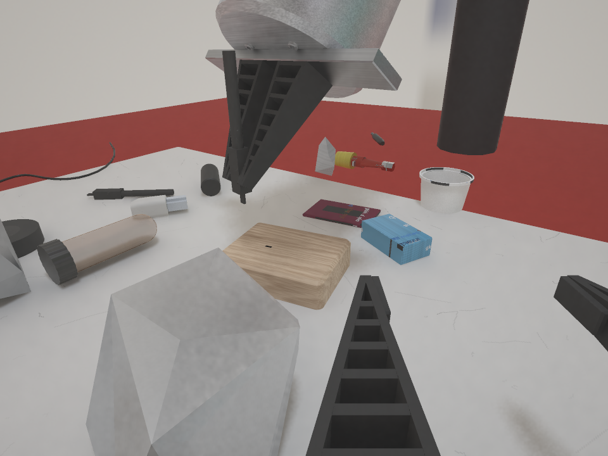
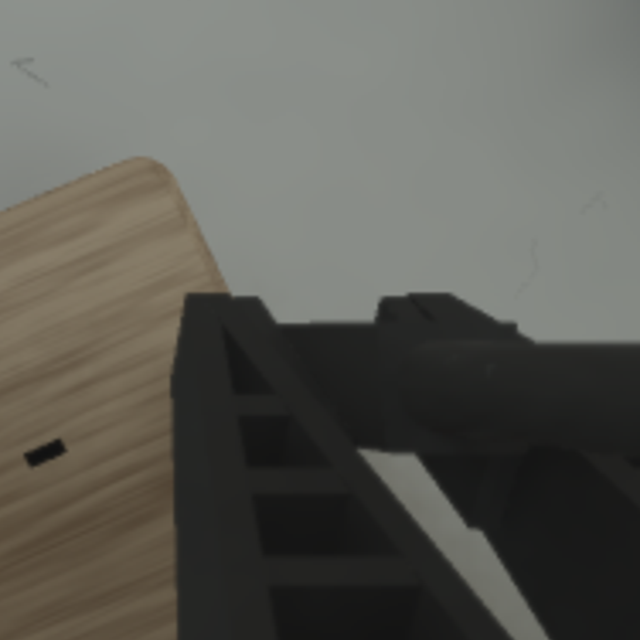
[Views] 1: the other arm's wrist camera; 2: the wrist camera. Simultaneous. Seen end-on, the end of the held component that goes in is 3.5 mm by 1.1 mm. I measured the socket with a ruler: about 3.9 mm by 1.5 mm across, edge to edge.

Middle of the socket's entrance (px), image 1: [268, 246]
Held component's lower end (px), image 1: [243, 203]
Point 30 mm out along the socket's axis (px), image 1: [265, 197]
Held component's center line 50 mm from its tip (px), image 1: [233, 106]
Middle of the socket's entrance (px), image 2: [45, 453]
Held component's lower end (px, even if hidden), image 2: [245, 373]
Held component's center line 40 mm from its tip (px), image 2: [556, 394]
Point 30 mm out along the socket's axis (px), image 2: [148, 485]
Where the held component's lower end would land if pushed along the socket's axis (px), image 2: [137, 366]
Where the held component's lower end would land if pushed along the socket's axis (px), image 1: [247, 245]

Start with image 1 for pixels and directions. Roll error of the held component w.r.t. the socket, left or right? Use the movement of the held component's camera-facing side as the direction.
Left

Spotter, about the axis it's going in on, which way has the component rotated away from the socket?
Clockwise

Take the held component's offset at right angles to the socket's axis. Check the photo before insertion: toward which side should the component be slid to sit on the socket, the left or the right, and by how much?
The right, 11.8 mm

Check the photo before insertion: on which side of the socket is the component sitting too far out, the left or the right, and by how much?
The left, 11.8 mm

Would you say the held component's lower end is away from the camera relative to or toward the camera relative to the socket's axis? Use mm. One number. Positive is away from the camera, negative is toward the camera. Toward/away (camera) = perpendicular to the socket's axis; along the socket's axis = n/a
+2.9

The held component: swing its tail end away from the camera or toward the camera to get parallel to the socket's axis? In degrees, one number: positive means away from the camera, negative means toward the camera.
0

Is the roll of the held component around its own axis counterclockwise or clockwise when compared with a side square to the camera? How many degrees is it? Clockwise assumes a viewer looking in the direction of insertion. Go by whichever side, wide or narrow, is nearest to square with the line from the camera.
Hard to tell from this view: probably between 22 degrees counterclockwise and 92 degrees counterclockwise. I'd look again from closer, or from another side.

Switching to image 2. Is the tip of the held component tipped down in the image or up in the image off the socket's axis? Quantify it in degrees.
0 degrees
